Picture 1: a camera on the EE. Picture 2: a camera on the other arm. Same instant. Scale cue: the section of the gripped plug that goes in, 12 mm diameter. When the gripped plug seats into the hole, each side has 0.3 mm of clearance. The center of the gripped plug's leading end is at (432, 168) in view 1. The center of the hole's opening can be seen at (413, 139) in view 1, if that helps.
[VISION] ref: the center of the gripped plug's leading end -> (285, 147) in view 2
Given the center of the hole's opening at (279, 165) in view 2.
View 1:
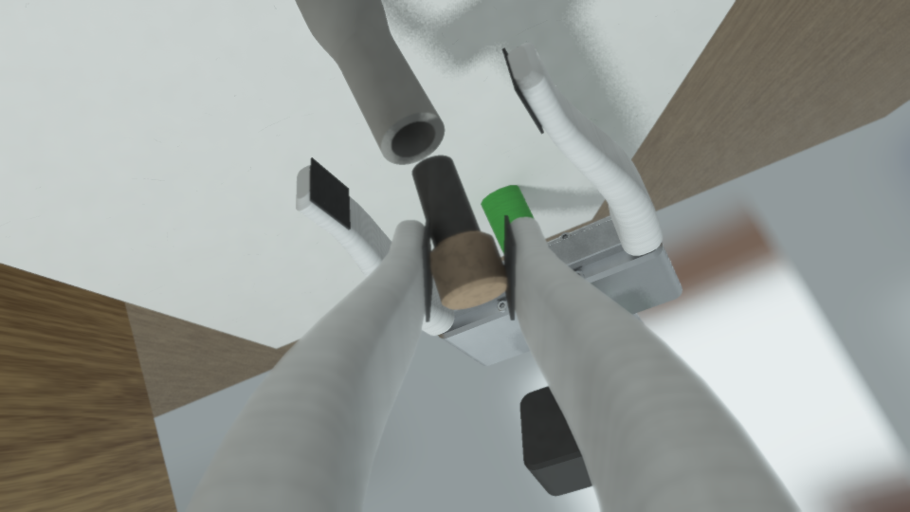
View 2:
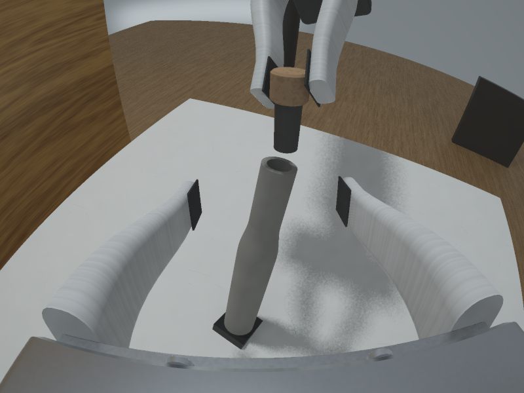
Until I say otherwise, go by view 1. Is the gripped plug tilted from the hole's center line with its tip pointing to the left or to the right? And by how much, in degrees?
right, 8°
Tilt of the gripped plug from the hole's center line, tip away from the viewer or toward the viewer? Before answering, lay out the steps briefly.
Tip at (432, 168)
30 mm back along its center line: (468, 271)
If it were straight, that would be at (482, 259)
The difference has a component of 6.0 px away from the viewer
At about 1.88 px/mm, that's 6.0 / 1.88 = 3.2 mm
Its rear end leans asin(3.2 / 30) = 6° that way, so its tip points toward the viewer
So: toward
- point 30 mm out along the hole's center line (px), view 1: (460, 225)
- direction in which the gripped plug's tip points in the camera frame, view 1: [-0.30, -0.88, 0.37]
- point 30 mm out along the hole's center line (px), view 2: (294, 106)
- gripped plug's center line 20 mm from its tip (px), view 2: (288, 107)
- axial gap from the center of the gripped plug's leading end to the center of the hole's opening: 10.3 mm
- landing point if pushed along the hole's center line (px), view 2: (280, 166)
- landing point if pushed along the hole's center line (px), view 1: (417, 141)
